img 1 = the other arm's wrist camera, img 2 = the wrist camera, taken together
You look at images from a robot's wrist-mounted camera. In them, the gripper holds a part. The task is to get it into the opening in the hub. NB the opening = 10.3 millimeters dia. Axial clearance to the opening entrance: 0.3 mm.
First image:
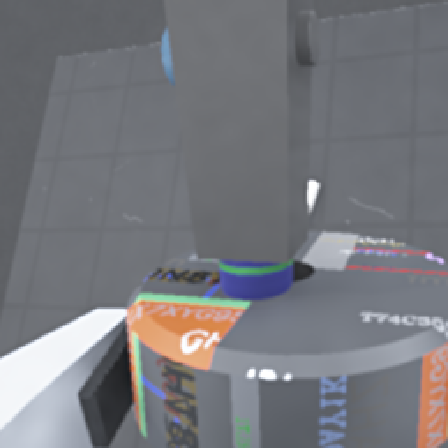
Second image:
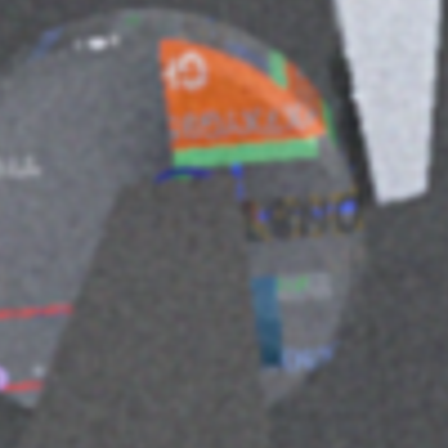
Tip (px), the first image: (257, 286)
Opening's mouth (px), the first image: (281, 270)
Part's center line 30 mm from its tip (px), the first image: (247, 65)
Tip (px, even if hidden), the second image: (187, 207)
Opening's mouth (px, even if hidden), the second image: (183, 268)
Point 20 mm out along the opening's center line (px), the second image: (171, 348)
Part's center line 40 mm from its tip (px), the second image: (171, 378)
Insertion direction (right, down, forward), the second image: [-0.04, -0.41, 0.91]
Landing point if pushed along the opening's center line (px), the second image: (187, 206)
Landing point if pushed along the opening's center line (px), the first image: (257, 288)
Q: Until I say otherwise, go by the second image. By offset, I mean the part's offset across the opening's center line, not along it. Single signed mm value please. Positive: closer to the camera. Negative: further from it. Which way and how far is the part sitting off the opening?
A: 7
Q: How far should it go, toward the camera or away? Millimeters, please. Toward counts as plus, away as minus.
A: -7 mm
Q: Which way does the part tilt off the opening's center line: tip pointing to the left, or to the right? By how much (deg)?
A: Left, 1°
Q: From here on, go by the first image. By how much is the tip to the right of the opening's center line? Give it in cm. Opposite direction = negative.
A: -0.4
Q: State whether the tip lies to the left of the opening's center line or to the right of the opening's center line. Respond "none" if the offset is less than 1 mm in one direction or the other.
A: Left
